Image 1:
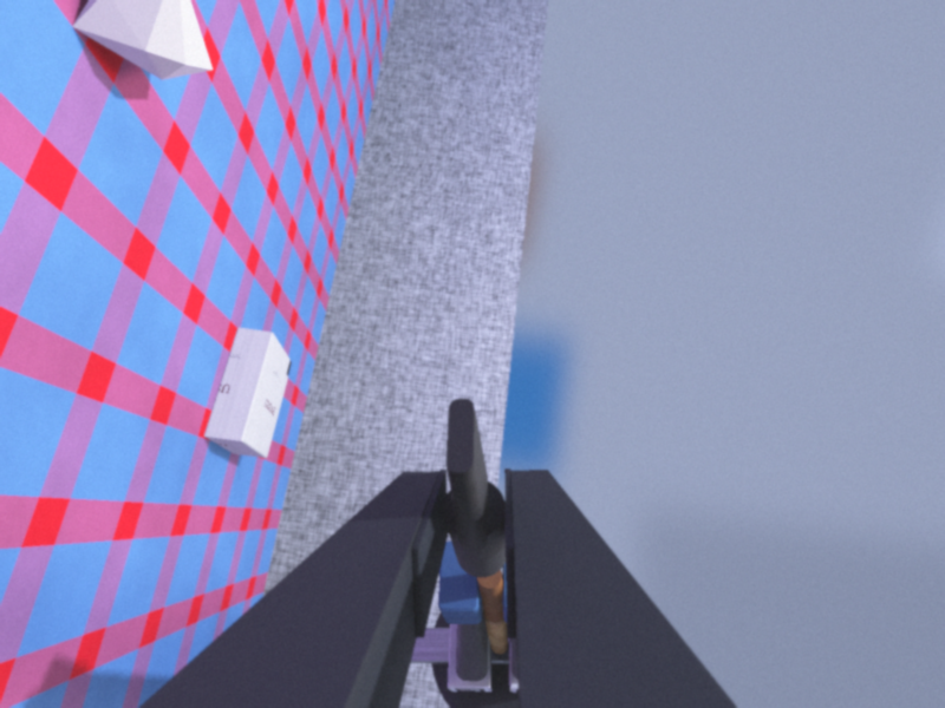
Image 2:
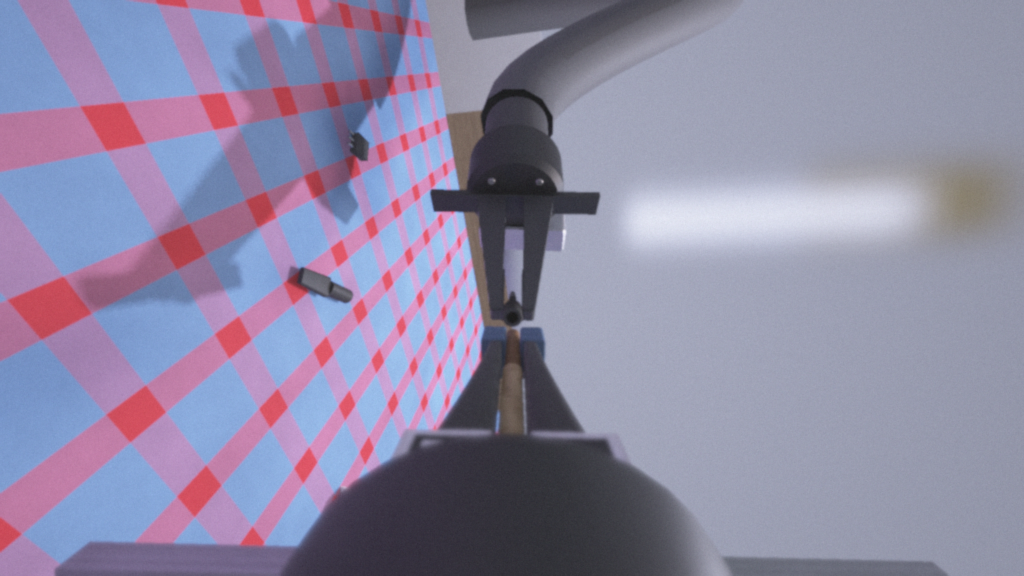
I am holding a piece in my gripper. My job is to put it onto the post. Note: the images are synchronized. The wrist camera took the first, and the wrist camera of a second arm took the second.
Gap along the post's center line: 25.5 mm
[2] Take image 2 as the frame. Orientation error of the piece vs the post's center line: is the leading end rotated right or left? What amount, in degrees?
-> 0°
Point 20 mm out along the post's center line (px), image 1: [485, 550]
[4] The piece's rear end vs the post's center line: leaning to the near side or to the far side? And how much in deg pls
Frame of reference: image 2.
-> Far side, 1°
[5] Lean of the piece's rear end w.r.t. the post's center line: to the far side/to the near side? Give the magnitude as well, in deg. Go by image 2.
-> Far side, 1°
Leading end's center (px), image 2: [512, 317]
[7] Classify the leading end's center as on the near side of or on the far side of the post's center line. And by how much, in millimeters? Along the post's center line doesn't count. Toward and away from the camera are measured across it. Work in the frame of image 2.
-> Near side, 1.6 mm
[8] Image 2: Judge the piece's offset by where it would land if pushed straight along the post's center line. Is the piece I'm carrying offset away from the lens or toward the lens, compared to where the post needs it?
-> It's offset toward the lens.
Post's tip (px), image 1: [489, 574]
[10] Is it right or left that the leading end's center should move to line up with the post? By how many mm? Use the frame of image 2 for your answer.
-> Right, 0.6 mm
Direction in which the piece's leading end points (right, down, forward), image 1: [0.06, 0.61, 0.79]
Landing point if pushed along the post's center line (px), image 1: [487, 581]
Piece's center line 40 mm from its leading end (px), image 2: [512, 302]
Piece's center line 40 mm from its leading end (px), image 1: [466, 465]
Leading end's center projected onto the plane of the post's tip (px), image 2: [512, 331]
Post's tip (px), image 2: [513, 334]
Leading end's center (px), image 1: [481, 550]
